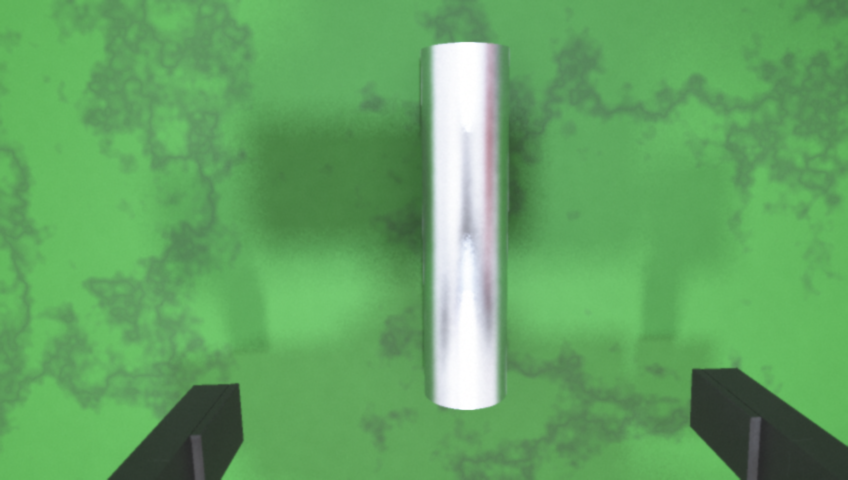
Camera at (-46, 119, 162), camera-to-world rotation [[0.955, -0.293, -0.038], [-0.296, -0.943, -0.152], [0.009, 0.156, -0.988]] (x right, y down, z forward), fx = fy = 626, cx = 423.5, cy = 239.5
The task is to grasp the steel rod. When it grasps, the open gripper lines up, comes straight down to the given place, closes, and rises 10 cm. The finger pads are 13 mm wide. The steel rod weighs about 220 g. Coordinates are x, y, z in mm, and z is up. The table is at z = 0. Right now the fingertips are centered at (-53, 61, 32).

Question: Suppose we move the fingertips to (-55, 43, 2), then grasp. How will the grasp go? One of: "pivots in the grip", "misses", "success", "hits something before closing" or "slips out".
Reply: misses
